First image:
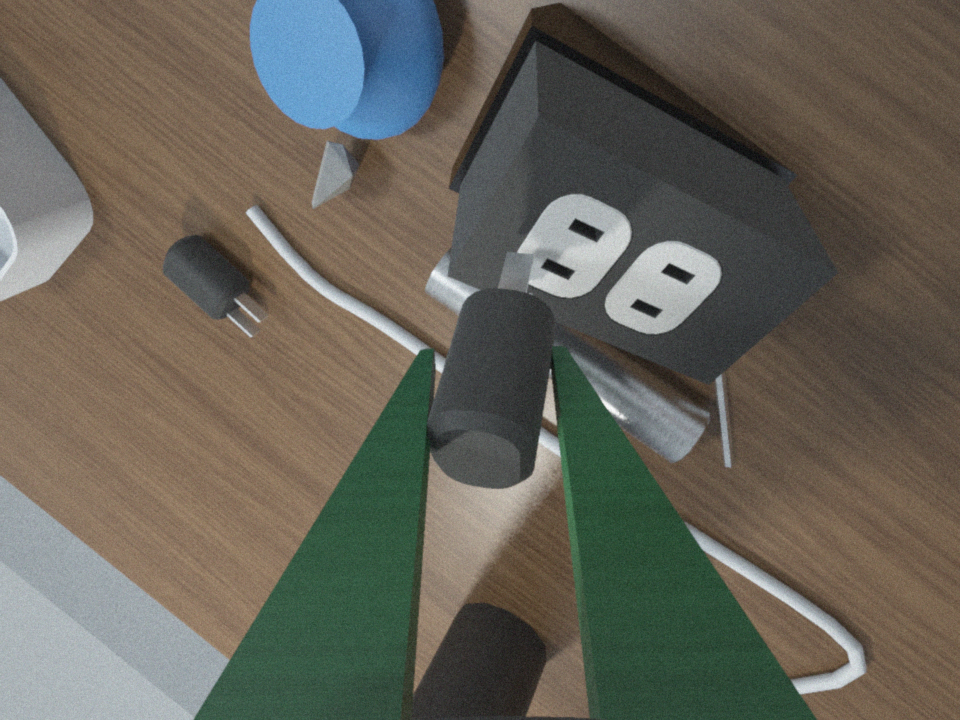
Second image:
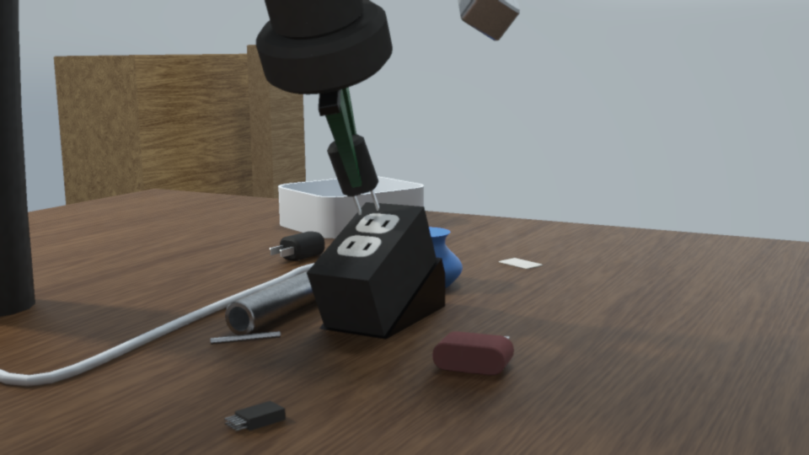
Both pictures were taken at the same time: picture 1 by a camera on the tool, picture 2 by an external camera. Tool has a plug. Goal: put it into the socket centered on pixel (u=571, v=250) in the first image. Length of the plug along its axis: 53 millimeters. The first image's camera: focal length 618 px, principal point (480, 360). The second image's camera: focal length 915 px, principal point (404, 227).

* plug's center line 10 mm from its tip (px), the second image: (364, 198)
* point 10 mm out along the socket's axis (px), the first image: (574, 276)
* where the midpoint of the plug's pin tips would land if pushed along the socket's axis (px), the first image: (520, 266)
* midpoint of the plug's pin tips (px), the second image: (369, 211)
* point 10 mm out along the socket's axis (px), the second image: (373, 210)
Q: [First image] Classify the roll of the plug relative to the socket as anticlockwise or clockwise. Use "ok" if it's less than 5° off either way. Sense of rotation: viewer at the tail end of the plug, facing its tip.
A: anticlockwise
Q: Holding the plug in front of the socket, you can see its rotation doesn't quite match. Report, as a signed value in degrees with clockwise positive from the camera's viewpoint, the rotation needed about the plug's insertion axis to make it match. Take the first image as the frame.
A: +27.8 degrees
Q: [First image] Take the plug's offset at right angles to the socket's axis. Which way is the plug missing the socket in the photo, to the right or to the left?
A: It's missing it to the left.
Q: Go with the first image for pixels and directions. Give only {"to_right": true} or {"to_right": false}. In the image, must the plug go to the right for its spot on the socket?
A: {"to_right": true}
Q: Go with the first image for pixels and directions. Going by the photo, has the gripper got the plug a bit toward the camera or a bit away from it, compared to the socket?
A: A bit away from the camera, 4 mm.
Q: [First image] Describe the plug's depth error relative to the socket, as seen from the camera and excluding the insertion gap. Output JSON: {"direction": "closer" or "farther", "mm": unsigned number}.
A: {"direction": "farther", "mm": 4}
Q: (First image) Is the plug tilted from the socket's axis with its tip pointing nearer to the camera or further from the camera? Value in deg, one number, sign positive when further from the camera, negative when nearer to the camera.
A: -4.6
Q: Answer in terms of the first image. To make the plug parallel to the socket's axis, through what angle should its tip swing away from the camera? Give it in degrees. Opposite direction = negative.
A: 4.6
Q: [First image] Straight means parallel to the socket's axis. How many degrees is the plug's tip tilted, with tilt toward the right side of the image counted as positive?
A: 8.7°
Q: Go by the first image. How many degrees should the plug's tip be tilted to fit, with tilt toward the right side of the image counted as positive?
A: -8.7°
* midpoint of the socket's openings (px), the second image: (377, 223)
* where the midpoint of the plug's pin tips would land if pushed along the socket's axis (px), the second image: (370, 214)
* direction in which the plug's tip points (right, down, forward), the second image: [0.30, 0.87, 0.39]
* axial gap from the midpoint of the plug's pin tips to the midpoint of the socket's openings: 0.003 m
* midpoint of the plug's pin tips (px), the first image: (520, 274)
